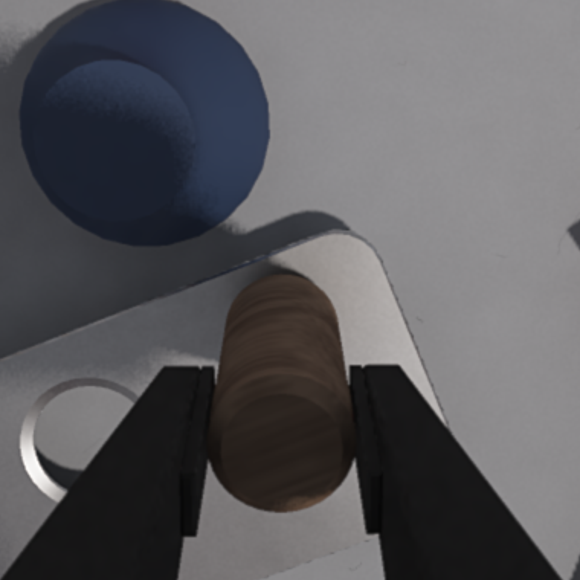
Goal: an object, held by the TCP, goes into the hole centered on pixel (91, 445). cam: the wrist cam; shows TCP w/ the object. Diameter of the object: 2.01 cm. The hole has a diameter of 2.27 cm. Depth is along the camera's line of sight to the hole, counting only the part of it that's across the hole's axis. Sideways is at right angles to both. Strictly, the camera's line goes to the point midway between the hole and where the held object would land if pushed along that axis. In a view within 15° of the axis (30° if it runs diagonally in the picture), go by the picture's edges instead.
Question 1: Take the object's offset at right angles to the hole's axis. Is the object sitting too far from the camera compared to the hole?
No
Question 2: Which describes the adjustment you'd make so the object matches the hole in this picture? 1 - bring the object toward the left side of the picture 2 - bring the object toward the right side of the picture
1
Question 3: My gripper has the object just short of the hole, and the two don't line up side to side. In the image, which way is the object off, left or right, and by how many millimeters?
Right, 22 mm
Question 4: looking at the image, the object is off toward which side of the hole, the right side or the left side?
the right side
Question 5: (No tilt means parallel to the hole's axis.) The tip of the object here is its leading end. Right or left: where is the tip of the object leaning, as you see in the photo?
left
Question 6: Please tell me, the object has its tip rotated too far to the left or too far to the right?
Too far to the left.
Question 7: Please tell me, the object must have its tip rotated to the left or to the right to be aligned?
To the right.
